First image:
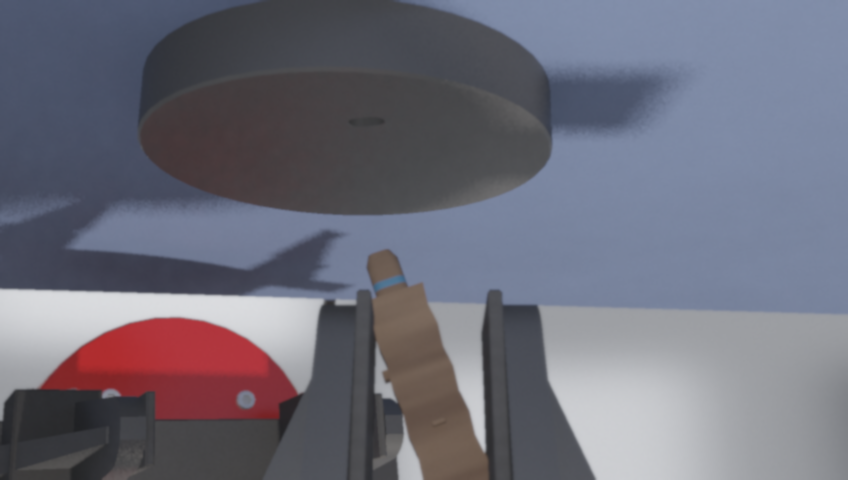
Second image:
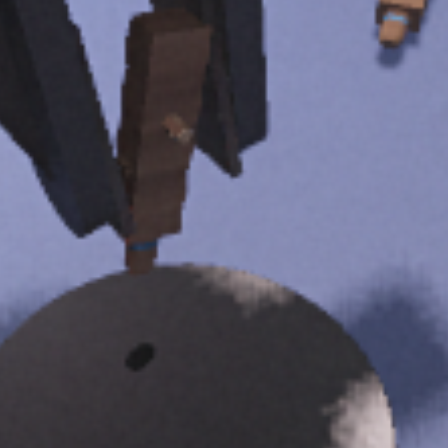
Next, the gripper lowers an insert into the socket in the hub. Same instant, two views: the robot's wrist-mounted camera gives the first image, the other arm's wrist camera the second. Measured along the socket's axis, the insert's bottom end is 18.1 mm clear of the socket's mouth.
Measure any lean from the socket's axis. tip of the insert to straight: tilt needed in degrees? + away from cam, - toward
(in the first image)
-9°
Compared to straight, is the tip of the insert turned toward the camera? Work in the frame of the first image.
No
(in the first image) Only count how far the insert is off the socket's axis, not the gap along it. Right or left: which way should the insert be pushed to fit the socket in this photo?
It should be pushed to the left.
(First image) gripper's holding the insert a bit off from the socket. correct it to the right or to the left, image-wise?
to the left
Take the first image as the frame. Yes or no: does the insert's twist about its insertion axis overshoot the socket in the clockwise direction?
Yes
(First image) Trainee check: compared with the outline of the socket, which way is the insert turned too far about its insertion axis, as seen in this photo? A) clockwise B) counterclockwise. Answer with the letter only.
A
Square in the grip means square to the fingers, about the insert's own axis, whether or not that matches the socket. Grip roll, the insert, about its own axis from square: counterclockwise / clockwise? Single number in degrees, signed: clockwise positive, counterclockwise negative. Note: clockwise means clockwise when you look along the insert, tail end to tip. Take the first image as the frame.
-1
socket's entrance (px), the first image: (366, 122)
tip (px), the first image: (378, 253)
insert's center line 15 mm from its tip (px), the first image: (416, 361)
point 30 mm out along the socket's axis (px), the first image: (362, 345)
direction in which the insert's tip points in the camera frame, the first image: [-0.33, -0.87, 0.36]
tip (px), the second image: (138, 270)
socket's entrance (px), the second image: (140, 356)
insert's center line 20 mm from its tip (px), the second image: (158, 123)
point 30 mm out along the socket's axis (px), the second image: (113, 214)
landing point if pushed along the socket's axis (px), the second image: (152, 350)
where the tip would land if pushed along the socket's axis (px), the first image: (380, 122)
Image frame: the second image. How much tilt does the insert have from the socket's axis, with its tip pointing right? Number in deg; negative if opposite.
-14
